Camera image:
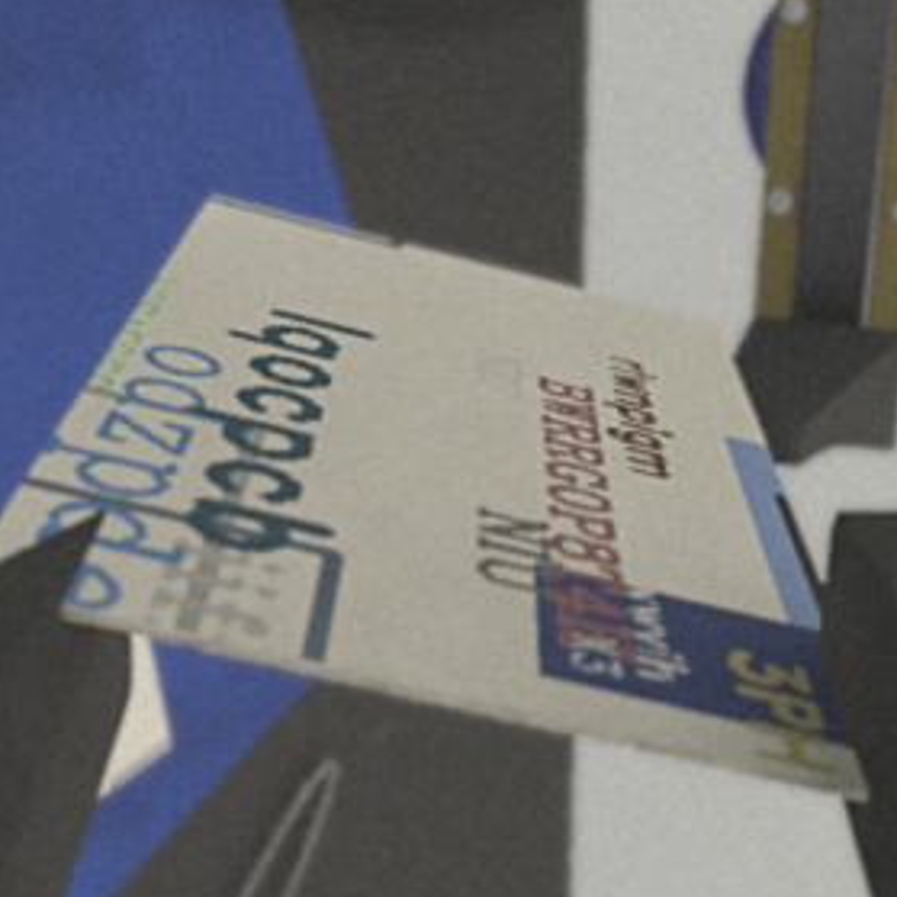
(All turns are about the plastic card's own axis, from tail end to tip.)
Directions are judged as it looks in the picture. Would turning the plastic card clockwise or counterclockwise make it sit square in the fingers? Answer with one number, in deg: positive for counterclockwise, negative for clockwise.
13.7
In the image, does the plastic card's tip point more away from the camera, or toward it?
away
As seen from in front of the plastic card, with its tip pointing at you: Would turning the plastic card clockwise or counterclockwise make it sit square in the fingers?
clockwise
